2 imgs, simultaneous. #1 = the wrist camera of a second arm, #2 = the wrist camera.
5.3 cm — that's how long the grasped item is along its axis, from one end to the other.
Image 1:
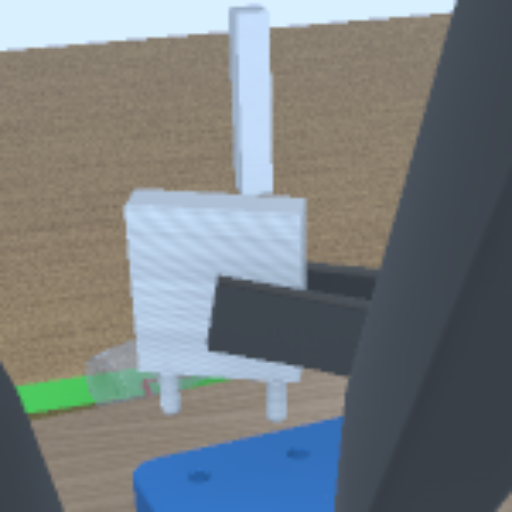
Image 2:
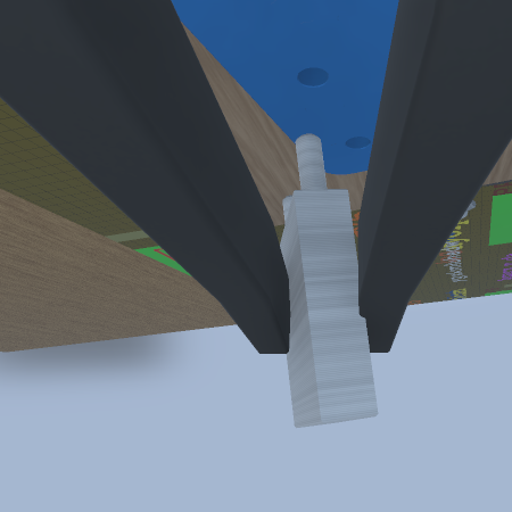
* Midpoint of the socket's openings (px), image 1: [249, 464]
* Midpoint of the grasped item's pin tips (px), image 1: [223, 414]
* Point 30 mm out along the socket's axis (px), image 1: [245, 351]
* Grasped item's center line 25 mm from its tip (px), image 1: [220, 321]
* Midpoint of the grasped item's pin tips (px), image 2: [299, 171]
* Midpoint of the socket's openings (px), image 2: [338, 114]
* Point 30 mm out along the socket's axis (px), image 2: [349, 255]
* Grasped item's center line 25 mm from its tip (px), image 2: [313, 285]
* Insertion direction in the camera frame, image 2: [-0.08, -0.99, 0.14]
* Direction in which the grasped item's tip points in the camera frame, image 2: [-0.13, -0.98, 0.14]
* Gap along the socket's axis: 9.2 mm
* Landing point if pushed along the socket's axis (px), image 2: [296, 131]
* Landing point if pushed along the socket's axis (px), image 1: [225, 447]

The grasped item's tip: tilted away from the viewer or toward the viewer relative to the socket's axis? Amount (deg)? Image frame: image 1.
3° away

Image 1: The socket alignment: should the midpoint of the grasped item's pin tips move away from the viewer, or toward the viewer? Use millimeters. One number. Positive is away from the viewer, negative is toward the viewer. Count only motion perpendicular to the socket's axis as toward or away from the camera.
-8.9

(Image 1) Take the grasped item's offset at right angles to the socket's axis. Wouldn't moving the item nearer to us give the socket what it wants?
Yes

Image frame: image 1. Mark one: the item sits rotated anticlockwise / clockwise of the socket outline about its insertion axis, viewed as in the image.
clockwise

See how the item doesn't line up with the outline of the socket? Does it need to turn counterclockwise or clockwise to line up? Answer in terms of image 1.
counterclockwise

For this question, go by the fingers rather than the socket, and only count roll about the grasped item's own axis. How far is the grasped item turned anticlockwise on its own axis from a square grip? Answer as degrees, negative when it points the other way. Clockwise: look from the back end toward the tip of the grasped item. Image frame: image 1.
-13

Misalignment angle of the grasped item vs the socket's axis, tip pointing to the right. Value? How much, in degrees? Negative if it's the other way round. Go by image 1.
-1

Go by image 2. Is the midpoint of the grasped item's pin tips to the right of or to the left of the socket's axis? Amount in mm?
9.0 mm left

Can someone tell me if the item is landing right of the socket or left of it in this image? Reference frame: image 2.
It's landing left of it.

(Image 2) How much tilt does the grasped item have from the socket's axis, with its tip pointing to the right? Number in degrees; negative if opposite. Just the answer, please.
-3

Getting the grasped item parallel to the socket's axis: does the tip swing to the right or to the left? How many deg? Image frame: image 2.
3° right
